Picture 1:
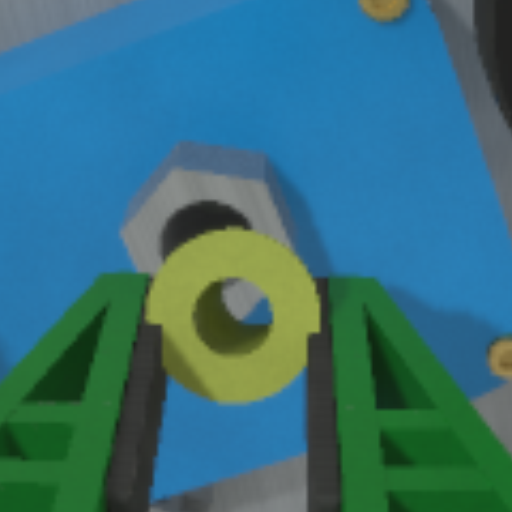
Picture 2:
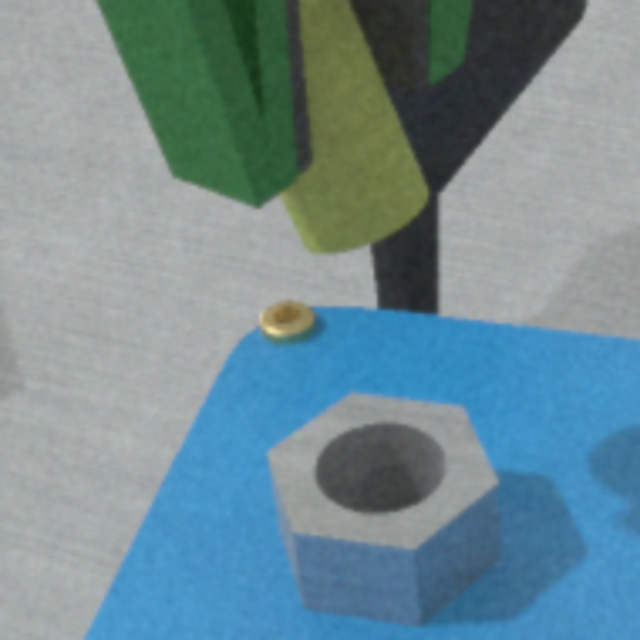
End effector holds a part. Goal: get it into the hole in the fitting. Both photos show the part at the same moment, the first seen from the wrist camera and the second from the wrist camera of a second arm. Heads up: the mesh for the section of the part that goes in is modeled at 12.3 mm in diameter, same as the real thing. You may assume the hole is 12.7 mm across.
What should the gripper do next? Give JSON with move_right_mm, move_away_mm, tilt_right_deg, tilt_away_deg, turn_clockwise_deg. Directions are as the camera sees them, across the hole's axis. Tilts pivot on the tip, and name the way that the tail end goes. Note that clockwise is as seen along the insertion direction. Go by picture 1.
{"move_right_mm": -6.2, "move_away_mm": 5.4, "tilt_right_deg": 6, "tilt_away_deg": 19, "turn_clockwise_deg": 0}
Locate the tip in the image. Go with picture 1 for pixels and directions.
[256, 291]
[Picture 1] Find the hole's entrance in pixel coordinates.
[208, 246]
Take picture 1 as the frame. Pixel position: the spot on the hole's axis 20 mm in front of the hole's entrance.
[199, 316]
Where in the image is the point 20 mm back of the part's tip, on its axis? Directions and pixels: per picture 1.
[237, 312]
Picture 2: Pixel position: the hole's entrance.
[380, 466]
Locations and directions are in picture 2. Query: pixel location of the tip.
[365, 216]
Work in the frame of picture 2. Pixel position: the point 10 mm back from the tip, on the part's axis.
[322, 121]
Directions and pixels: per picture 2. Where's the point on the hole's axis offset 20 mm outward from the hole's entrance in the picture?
[365, 299]
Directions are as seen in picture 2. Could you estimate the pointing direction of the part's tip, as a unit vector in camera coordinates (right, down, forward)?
[0.30, 0.75, 0.59]
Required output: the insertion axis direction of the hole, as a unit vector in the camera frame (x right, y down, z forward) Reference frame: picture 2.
[-0.03, 0.71, 0.70]
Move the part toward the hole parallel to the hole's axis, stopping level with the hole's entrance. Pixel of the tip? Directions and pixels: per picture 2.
[381, 410]
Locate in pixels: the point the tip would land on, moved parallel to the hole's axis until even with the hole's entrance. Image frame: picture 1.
[260, 212]
